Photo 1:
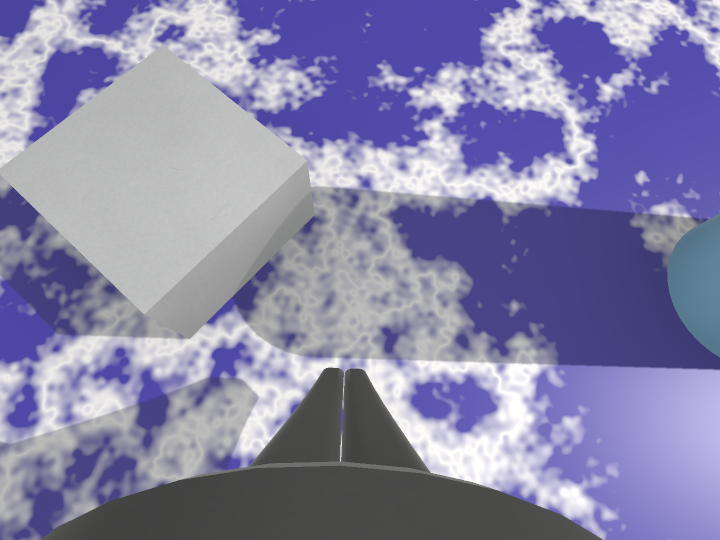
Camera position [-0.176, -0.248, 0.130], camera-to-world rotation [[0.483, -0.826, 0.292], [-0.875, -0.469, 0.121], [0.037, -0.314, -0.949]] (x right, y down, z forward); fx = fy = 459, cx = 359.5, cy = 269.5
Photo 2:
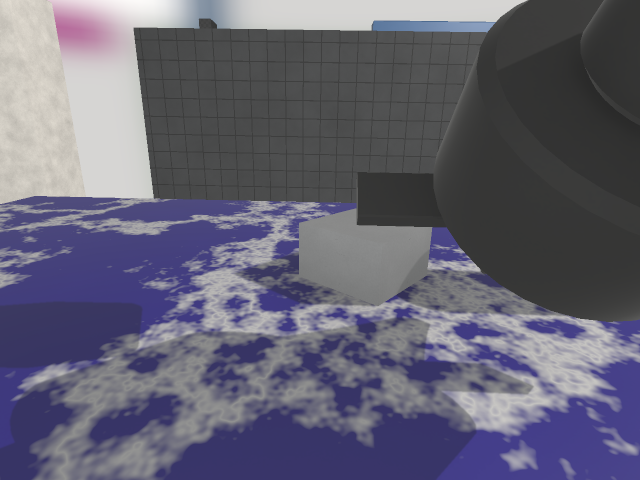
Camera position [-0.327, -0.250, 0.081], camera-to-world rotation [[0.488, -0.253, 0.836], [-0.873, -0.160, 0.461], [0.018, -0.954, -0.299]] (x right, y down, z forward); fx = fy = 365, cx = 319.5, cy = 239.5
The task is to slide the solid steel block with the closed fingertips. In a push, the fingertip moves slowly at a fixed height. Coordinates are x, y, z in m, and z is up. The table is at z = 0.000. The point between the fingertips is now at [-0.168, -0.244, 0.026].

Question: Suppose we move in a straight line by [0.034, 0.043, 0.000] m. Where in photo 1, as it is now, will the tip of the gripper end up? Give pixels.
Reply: [261, 173]

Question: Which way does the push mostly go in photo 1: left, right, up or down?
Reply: up

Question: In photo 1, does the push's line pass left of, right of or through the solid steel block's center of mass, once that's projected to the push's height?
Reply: Right of it

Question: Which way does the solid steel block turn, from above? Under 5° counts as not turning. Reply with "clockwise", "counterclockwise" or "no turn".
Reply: counterclockwise

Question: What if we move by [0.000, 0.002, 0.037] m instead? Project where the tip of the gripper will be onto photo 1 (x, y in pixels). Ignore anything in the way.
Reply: [333, 350]

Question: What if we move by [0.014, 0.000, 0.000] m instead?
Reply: [376, 324]
